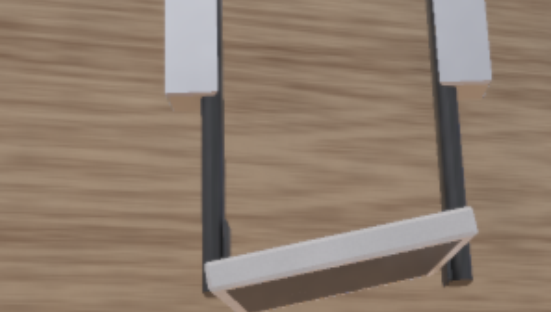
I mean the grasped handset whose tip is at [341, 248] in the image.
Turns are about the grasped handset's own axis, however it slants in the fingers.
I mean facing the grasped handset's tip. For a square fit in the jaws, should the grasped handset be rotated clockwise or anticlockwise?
Clockwise
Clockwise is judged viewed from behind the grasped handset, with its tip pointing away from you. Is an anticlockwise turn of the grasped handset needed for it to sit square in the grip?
Yes
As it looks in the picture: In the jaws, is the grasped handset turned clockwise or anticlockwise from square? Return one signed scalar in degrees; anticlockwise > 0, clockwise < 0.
9
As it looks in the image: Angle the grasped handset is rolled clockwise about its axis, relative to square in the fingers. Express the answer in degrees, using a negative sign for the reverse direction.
-9
